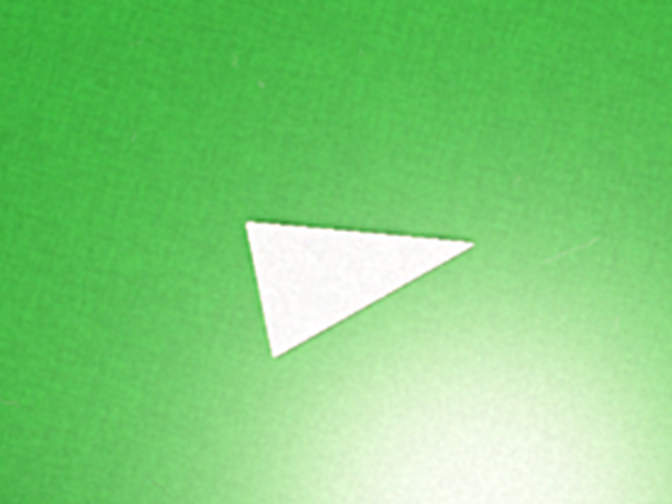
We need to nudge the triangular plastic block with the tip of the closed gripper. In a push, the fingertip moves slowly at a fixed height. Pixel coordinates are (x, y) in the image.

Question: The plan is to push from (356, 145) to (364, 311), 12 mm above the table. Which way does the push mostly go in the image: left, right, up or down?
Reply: down

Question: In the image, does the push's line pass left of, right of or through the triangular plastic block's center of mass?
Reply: Right of it

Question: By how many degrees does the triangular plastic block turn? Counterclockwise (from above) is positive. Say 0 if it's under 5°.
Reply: -46
